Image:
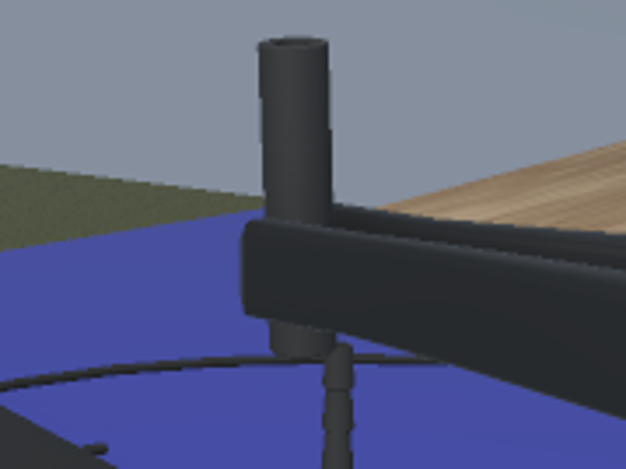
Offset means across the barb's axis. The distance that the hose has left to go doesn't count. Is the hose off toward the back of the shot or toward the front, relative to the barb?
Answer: Toward the front
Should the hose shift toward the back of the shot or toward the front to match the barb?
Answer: Toward the back
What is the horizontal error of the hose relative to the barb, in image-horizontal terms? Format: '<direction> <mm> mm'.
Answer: left 4.8 mm
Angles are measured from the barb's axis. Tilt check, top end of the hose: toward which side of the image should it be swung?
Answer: Right
